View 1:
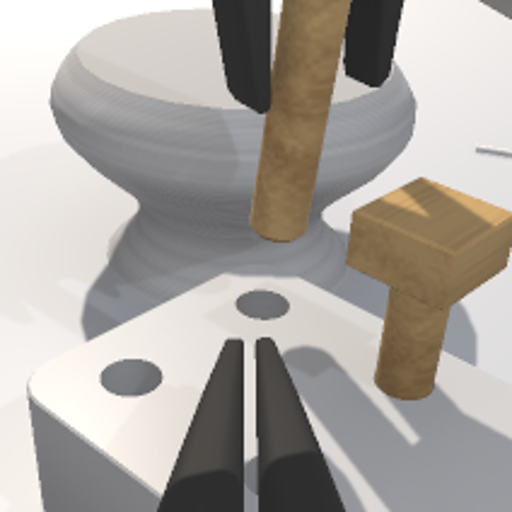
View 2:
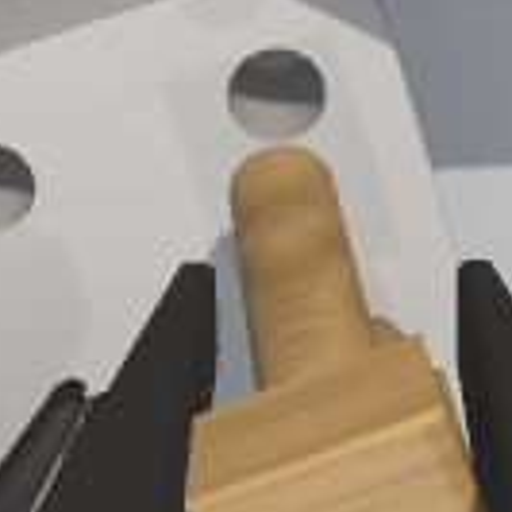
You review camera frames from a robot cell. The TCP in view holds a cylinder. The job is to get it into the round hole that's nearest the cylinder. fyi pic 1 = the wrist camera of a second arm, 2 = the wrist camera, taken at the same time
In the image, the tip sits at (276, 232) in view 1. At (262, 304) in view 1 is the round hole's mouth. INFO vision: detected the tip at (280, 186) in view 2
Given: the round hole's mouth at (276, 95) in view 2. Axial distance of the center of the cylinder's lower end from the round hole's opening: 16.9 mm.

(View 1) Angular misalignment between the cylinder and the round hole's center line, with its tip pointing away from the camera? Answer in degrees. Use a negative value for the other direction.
+1
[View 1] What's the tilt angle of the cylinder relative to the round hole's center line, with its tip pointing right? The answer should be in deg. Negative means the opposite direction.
-5
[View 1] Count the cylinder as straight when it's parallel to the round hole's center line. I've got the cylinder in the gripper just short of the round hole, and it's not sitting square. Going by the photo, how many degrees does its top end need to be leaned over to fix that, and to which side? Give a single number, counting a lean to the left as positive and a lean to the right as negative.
5°
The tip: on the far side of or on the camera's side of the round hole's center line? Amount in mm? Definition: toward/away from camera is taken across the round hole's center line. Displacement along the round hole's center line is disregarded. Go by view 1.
3 mm to the camera's side
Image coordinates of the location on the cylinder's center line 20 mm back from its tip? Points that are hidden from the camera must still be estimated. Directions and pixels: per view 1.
(295, 124)
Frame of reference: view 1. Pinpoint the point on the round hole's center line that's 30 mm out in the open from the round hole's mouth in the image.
(272, 155)
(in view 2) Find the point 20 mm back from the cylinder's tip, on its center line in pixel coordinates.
(302, 291)
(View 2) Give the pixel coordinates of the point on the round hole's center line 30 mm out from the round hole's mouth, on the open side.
(284, 213)
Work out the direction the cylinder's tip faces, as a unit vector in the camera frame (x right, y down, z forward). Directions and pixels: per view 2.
[-0.14, -0.51, 0.85]
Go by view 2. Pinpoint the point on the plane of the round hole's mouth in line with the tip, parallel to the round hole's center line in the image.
(276, 123)
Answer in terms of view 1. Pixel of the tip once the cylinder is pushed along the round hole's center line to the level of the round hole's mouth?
(270, 312)
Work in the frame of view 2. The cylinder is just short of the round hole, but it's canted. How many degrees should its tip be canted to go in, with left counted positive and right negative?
-4°
